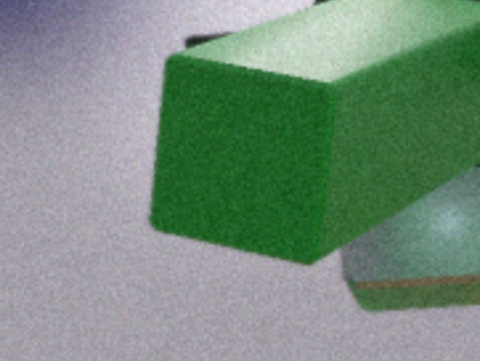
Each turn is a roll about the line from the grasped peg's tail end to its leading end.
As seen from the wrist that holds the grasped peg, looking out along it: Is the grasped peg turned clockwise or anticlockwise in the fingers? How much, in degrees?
13 deg anticlockwise
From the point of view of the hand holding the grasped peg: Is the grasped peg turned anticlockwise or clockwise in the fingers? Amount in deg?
13 deg anticlockwise
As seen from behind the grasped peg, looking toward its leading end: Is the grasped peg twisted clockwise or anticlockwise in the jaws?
Anticlockwise
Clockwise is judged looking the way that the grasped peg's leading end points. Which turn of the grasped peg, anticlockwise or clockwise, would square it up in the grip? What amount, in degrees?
13 deg clockwise
